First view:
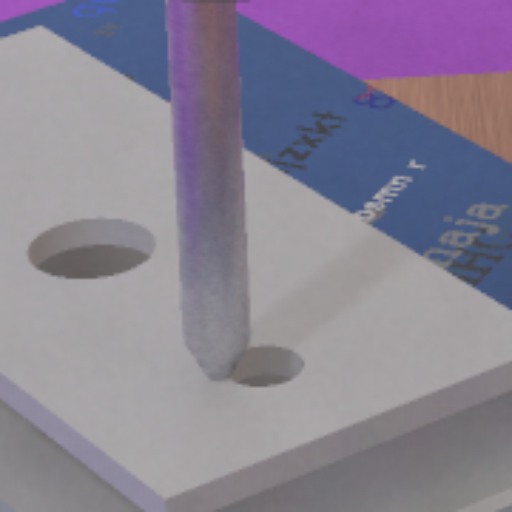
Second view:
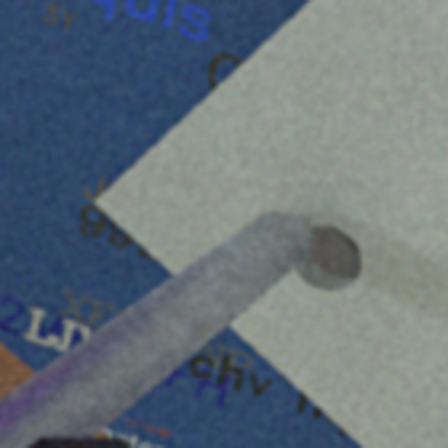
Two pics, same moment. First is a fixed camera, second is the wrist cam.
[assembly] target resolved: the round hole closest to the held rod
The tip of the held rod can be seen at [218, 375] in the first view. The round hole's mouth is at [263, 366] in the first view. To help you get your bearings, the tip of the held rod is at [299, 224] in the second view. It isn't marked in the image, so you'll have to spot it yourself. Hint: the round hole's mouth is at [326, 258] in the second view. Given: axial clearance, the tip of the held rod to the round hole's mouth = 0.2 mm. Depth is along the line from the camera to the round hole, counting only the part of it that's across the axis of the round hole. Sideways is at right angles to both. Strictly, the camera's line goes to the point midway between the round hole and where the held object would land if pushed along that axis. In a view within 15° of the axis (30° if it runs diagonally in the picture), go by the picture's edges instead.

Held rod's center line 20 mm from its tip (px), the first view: [208, 148]
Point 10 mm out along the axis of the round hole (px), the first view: [254, 257]
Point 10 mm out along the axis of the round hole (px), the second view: [258, 307]
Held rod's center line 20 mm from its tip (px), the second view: [159, 332]
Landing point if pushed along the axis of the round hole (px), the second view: [300, 223]
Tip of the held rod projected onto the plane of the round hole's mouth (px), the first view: [219, 377]
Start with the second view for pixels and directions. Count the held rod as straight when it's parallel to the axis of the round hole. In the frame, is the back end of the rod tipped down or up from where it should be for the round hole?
down
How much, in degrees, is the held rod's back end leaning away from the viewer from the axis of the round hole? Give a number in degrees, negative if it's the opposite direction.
-2
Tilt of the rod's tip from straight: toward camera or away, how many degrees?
Away, 2°
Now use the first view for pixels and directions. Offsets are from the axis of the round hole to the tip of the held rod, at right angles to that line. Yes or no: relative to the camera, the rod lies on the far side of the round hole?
No
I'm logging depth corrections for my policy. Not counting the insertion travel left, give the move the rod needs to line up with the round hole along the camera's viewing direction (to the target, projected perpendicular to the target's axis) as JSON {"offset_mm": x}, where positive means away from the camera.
{"offset_mm": 1.3}
